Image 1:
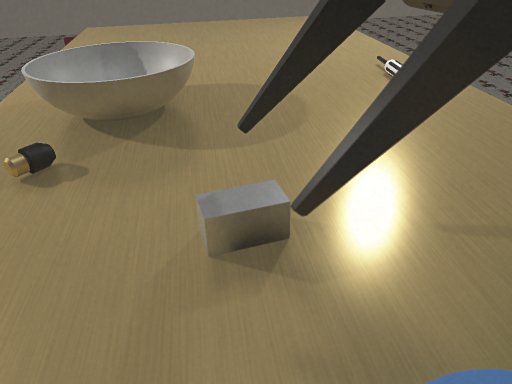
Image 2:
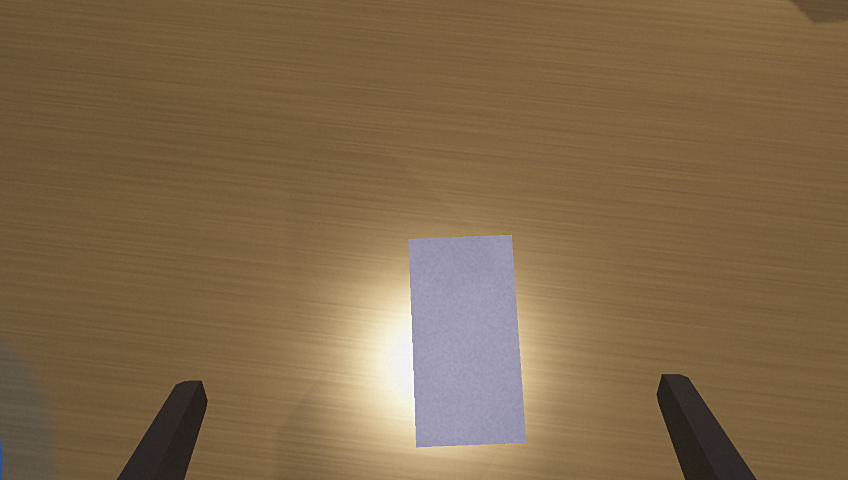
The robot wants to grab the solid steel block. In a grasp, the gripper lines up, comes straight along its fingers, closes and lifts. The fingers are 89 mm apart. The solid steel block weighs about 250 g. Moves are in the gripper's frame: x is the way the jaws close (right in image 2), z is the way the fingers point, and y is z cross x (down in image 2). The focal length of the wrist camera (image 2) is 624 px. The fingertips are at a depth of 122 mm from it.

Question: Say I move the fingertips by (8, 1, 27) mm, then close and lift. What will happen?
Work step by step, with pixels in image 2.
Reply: Open fingertips: (271, 303) and (654, 297)
Their height above the table: 31 mm
Way in: clear.
Between the pads: nothing. They close 3 mm short of it.
Answer: The fingers miss it, and close on air.
